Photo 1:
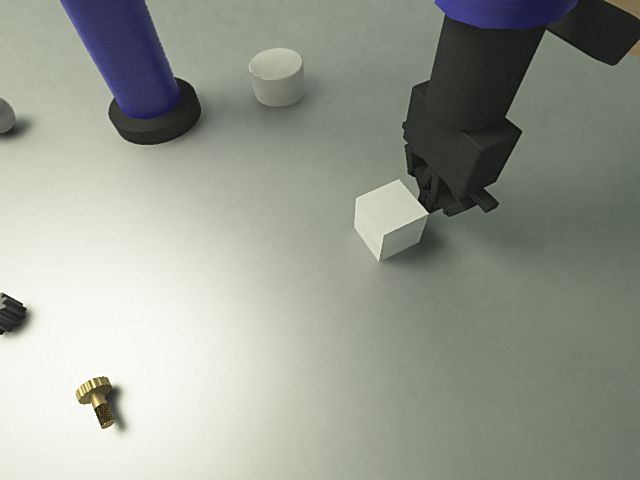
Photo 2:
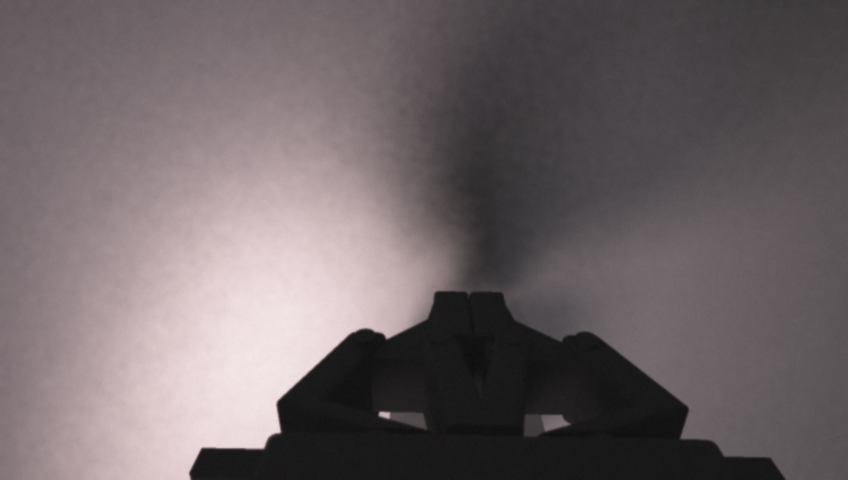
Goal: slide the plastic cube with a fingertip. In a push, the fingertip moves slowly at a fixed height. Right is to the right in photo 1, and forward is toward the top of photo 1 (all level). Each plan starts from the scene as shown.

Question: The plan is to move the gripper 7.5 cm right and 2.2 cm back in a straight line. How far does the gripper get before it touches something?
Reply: All the way

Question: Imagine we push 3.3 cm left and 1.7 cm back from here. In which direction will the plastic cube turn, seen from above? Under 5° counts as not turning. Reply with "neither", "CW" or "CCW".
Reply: neither
